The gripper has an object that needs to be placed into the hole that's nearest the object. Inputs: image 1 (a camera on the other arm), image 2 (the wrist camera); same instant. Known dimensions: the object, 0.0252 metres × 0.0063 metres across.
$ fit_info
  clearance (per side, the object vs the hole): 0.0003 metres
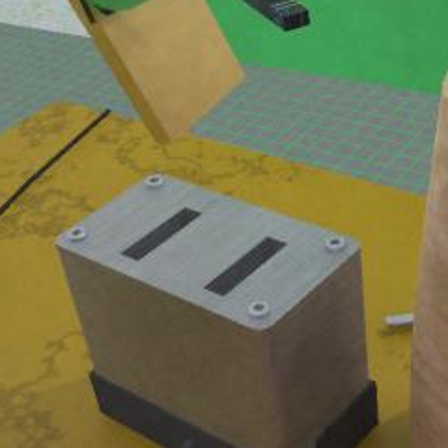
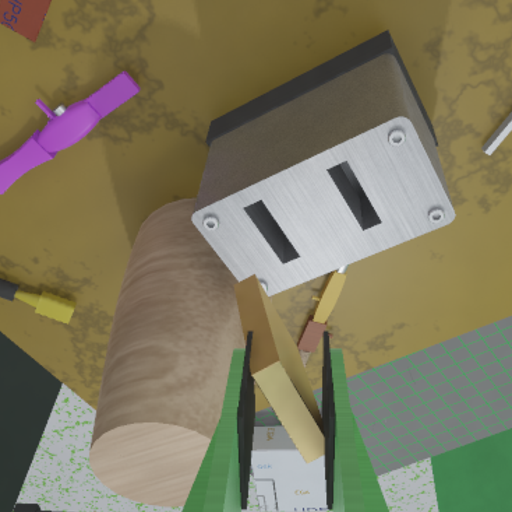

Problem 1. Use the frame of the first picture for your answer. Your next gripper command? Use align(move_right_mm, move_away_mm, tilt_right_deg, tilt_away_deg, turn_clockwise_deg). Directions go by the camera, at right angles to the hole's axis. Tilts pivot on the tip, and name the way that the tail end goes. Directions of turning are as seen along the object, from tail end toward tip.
align(4.4, 0.5, 20, -6, -4)

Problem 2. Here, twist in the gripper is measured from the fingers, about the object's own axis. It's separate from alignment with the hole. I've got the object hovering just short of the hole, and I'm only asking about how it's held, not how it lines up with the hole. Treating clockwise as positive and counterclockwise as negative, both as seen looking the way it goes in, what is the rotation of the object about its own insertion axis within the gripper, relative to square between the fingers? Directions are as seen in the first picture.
-26°
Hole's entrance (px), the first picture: [246, 265]
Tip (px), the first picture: [202, 110]
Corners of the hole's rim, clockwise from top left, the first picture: [202, 288], [267, 236], [288, 243], [223, 296]
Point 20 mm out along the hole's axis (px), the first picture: [235, 197]
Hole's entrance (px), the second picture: [272, 233]
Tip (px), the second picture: [266, 316]
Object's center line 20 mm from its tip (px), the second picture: [276, 352]
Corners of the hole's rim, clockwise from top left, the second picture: [242, 208], [261, 199], [300, 256], [282, 264]
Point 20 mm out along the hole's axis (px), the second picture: [269, 272]
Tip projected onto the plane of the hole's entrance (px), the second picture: [274, 222]
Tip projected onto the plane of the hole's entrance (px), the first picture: [229, 269]

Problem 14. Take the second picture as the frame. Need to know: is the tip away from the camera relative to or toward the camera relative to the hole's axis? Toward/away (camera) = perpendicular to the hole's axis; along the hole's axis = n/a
Toward

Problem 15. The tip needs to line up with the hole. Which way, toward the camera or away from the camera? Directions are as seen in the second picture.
Away
